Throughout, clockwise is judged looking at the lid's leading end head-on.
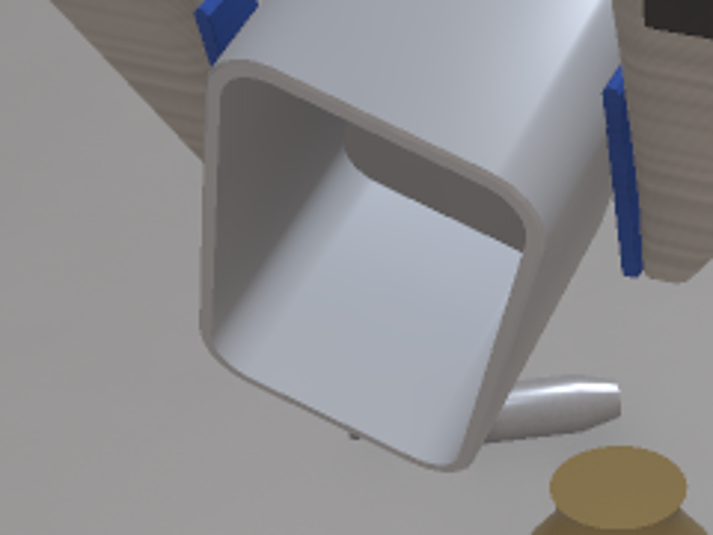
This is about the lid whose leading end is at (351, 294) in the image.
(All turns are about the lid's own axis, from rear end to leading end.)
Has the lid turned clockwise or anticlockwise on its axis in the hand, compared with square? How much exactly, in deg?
clockwise, 21°
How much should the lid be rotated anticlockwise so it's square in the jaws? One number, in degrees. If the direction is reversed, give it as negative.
21
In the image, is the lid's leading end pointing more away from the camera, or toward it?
toward
